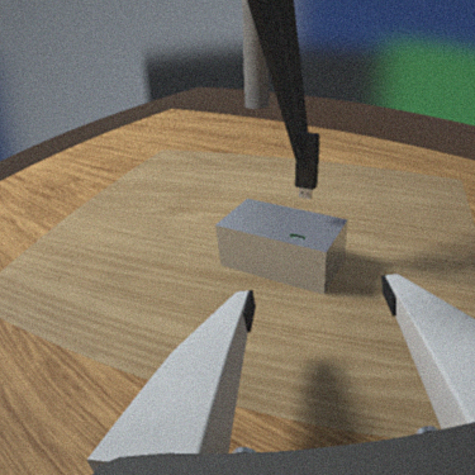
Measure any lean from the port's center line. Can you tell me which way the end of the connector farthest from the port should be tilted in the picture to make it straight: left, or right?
Left
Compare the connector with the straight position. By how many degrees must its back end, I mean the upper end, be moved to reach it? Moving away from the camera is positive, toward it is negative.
-5°
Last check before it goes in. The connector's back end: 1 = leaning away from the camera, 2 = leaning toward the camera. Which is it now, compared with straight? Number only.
1
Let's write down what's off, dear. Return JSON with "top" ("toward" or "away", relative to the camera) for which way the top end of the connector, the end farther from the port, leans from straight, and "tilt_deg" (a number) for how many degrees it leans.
{"top": "away", "tilt_deg": 5}
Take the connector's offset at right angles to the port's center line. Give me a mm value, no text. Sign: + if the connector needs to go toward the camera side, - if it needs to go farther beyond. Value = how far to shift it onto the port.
18.2
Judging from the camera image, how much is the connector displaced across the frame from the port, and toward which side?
4.7 mm toward the right
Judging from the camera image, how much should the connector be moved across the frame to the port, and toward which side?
4.7 mm toward the left
